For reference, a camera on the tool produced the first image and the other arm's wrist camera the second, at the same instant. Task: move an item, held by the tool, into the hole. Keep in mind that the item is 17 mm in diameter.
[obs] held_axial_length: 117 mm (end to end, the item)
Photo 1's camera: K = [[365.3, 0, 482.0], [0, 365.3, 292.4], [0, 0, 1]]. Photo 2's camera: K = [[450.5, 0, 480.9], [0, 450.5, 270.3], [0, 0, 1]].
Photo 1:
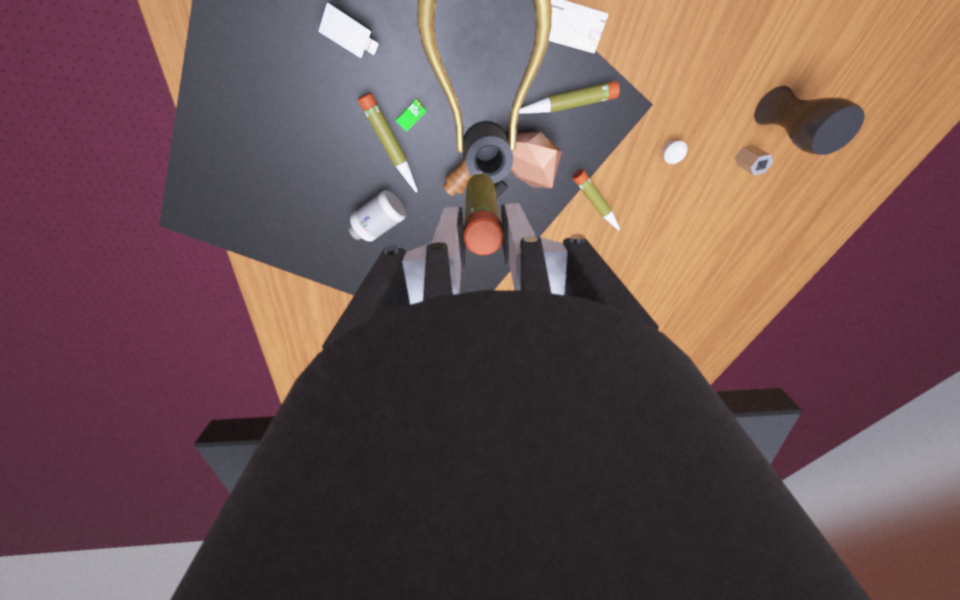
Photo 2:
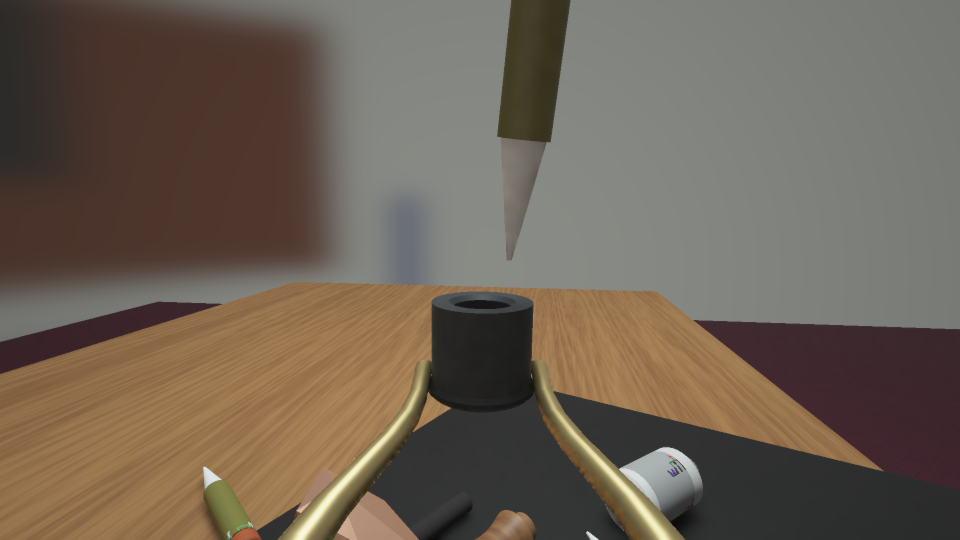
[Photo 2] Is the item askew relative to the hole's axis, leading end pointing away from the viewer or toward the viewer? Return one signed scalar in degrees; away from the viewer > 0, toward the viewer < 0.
10
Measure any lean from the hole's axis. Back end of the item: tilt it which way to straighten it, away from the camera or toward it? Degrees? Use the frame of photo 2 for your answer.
Away from the camera, 10°
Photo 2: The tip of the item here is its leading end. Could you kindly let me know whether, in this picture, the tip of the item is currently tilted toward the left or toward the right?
The tip is tilted toward the left.
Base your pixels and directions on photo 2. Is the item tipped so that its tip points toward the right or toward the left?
Its tip points toward the left.
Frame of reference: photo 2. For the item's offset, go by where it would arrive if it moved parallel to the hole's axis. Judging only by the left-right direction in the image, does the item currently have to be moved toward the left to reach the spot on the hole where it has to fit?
Yes
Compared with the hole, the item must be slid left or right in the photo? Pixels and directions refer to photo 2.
Left
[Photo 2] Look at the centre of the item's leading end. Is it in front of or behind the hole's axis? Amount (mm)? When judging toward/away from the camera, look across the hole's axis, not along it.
2.0 mm behind
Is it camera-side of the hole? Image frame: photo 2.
No.
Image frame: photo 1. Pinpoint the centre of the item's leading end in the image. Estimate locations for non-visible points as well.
[479, 171]
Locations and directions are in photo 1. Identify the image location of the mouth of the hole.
[489, 161]
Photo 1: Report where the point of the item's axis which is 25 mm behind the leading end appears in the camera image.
[480, 181]
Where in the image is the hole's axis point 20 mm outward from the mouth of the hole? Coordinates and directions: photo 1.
[493, 172]
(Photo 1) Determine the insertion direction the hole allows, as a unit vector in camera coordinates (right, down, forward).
[-0.10, -0.66, 0.74]
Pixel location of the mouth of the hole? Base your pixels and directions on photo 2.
[482, 301]
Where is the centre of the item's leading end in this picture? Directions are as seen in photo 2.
[509, 259]
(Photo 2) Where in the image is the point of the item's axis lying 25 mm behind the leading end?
[518, 186]
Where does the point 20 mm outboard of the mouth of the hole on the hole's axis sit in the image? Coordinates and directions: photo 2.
[483, 243]
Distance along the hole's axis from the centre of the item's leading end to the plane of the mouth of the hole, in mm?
14.3 mm
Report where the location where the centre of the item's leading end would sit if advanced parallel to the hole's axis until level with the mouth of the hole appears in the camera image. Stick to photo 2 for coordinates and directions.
[508, 300]
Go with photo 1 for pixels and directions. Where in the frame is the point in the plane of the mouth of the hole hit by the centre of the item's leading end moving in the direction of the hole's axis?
[477, 163]
